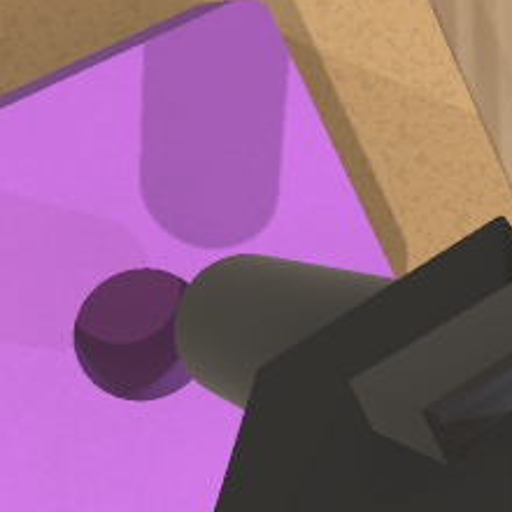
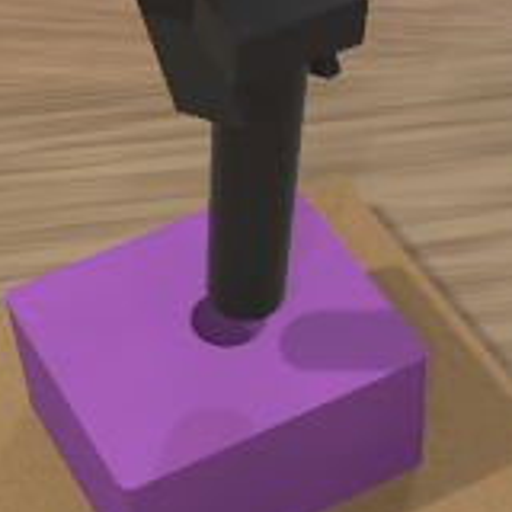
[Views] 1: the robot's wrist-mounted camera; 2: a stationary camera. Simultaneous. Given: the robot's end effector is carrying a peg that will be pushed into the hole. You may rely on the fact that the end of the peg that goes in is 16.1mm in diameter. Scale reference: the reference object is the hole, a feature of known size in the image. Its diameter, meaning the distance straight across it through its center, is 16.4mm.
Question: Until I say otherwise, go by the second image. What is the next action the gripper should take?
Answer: Swing the peg's rear end 5 deg to the left and 7 deg further from the camera, pivoting on its tip. Shift the peg 4 mm to the left and 10 mm further from the camera. Then push it straight in.

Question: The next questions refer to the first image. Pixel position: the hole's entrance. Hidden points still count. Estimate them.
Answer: (143, 335)

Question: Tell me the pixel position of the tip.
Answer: (246, 326)

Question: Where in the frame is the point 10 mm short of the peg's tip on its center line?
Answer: (274, 336)

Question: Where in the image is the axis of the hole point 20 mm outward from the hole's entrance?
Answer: (161, 374)

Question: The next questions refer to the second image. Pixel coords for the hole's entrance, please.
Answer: (228, 317)

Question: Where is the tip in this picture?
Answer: (245, 288)

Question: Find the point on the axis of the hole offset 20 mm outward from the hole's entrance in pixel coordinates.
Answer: (222, 251)

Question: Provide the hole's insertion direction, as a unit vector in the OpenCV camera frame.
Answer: [0.03, 0.63, 0.77]

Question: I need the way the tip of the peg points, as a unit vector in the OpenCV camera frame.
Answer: [-0.07, 0.54, 0.84]

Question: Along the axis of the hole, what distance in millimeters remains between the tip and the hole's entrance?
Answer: 19 mm

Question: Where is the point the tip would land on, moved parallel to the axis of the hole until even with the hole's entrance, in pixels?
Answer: (251, 349)

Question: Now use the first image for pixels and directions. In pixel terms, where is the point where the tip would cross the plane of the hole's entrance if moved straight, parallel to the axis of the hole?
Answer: (221, 295)
